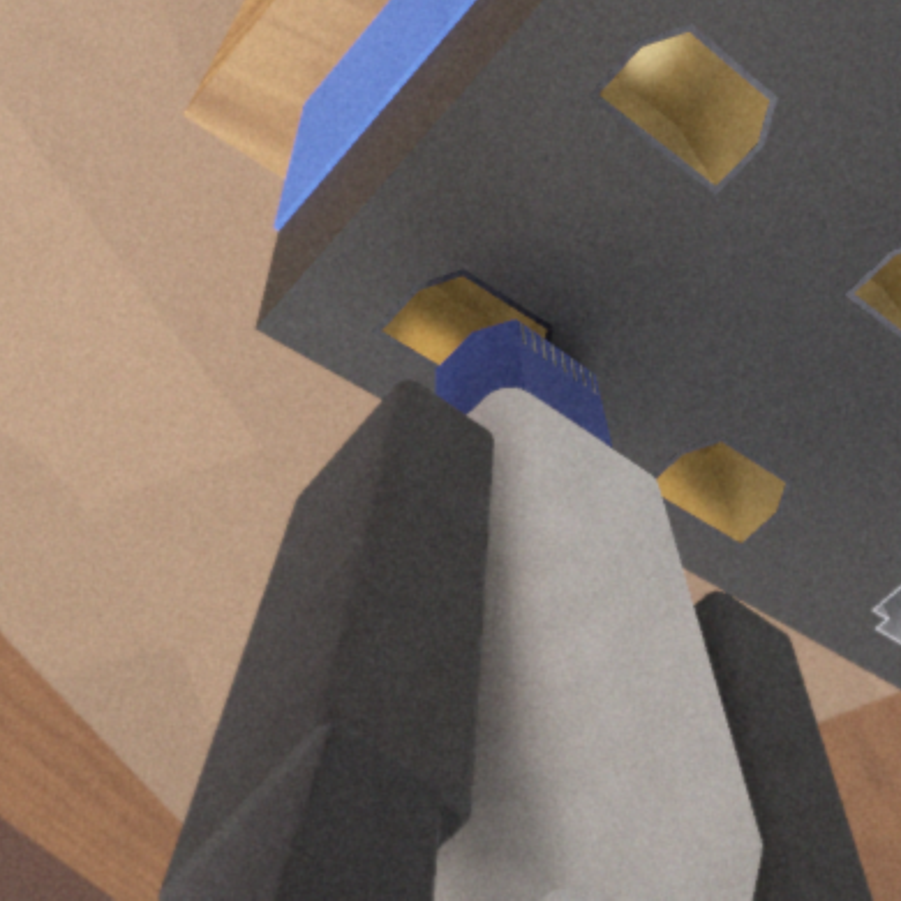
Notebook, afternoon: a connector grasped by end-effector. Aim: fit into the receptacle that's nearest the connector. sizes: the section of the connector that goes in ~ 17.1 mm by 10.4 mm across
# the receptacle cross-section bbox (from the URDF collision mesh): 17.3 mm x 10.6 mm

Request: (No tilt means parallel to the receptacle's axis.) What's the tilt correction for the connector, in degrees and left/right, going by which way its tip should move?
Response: 2° left
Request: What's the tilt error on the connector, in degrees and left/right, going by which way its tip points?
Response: 2° right
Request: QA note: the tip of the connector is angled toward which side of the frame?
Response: Right
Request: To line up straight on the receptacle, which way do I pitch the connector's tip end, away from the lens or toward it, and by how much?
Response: Toward the lens, 2°
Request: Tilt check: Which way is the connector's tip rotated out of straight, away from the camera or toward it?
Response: The tip is rotated 2° away from the camera.
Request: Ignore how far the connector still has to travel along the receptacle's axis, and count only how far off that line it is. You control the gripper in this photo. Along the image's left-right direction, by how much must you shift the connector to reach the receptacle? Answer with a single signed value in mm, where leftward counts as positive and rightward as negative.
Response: +5 mm
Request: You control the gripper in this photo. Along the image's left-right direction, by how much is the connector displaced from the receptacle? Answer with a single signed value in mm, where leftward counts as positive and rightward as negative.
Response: -5 mm
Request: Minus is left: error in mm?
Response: 5 mm
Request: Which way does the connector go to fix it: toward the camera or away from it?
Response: Toward the camera, 6 mm.
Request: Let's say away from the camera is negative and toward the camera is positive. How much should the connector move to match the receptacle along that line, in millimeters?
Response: +6 mm
